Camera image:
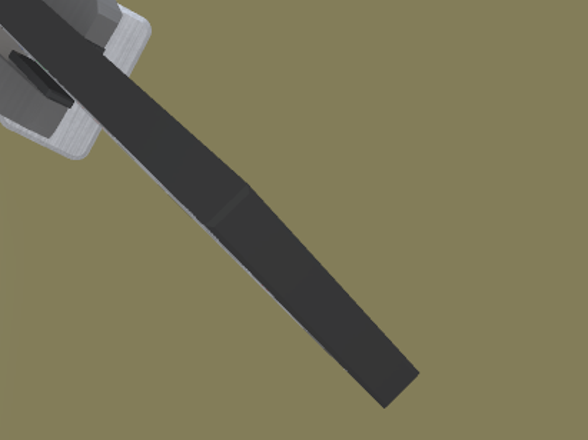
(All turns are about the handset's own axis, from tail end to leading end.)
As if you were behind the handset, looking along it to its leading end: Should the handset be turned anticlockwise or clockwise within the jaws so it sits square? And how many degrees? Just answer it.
17 degrees clockwise

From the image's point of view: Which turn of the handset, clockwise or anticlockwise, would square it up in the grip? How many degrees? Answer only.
17 degrees anticlockwise
